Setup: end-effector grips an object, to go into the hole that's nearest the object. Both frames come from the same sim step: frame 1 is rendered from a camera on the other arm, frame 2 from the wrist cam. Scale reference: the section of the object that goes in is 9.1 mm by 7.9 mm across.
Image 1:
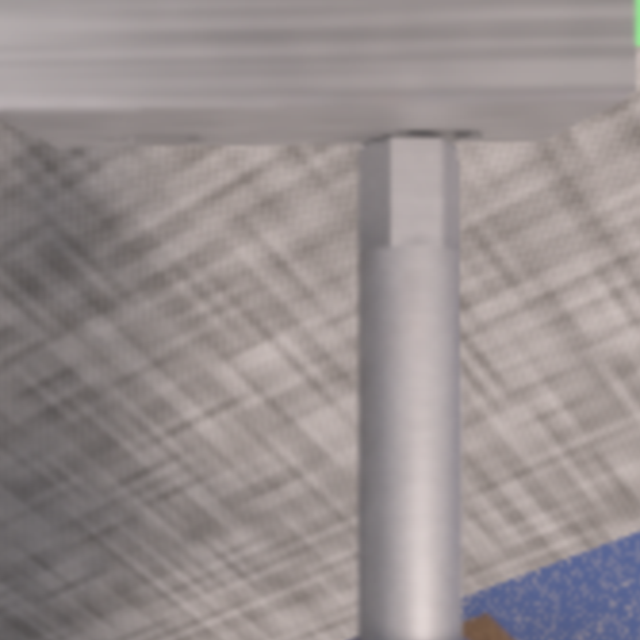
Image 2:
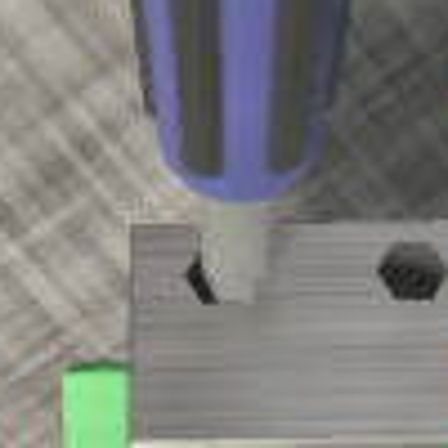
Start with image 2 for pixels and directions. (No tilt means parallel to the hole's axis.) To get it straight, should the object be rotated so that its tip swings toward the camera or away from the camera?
Toward the camera
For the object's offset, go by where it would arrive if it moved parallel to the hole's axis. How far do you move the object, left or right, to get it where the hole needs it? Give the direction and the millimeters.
2 mm left
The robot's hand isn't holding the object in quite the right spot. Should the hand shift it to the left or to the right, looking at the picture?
It should shift it to the left.
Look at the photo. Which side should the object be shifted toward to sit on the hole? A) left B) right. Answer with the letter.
A
